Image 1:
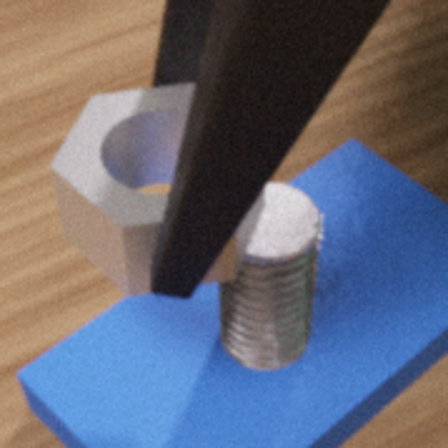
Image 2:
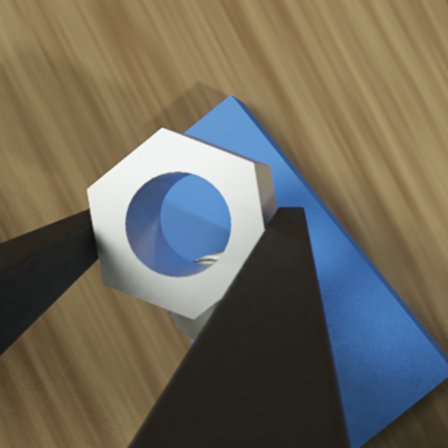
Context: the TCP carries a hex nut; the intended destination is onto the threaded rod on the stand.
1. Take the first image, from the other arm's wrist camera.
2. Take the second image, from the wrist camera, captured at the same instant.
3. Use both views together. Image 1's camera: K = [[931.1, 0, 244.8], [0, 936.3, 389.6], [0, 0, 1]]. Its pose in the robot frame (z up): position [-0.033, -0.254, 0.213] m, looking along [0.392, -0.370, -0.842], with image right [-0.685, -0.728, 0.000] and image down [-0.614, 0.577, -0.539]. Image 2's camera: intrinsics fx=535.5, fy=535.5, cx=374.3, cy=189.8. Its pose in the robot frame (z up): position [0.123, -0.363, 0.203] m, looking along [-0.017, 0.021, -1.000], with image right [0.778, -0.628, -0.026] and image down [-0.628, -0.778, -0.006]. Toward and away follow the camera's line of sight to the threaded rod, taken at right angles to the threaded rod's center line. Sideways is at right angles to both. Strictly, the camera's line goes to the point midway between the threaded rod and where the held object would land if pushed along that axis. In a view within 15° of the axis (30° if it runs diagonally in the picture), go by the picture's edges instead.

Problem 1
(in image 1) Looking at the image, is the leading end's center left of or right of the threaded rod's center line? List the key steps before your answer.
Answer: Leading end at (166, 222), threaded rod at (268, 218)
Gap along the axis ≈ 0.9 mm
Pushed straight on, it lands at (166, 225)
Its miss has a component of 102.7 px left
Scale that way ≈ 4.55 px/mm
Offset = 102.7 / 4.55 = 22.6 mm
Answer: Left

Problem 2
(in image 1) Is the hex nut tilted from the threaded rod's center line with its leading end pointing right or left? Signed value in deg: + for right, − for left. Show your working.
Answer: Leading end at (166, 222)
20 mm back along its center line: (161, 151)
If it were straight, that would be at (158, 153)
The difference has a component of 2.6 px right
At about 5.0 px/mm, that's 2.6 / 5.0 = 0.5 mm
Its tail end leans asin(0.5 / 20) = 1° that way, so its leading end points left
Answer: -1

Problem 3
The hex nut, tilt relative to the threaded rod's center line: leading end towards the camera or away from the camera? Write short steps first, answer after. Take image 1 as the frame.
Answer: If it were straight, the hex nut would be seen about 43° from end-on
It's seen about 44° from end-on
Its tail end leans 44 - 43 = 1° away from the camera, so its leading end points towards the camera
Answer: Towards

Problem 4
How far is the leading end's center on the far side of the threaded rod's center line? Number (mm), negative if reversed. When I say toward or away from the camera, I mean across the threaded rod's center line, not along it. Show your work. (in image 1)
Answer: Image 1: leading end at (166, 222), threaded rod at (268, 218)
Image 2: leading end at (206, 217), threaded rod at (208, 301)
Let g be the gap along the axis, d the offset away from image 1's camera, and s the offset to the right in image 1
s ≈ -22.6 mm
In image 1 it looks -1.5 mm out along the axis: 0.68 g + 0.73 d + 0.06 s = -1.5
In image 2 it looks -10.2 mm out along the axis: 0.37 g - 0.78 d + 0.5 s = -10.2
Solving: g = 0.9 mm, d = -1.0 mm
Answer: -1.0

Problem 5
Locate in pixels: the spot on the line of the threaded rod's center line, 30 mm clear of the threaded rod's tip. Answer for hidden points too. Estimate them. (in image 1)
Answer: (272, 110)

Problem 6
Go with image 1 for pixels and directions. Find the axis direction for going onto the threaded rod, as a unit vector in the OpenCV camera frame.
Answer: [0.00, 0.54, 0.84]

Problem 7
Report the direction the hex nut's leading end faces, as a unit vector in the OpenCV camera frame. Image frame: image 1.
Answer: [-0.03, 0.56, 0.83]

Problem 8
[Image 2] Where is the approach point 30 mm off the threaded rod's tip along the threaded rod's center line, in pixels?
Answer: (160, 330)

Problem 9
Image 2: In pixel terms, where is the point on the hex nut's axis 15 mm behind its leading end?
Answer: (186, 222)

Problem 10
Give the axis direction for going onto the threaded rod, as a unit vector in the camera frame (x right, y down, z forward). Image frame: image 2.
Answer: [0.03, 0.01, 1.00]

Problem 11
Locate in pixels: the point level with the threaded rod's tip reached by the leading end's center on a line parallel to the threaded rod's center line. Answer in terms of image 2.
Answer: (207, 217)
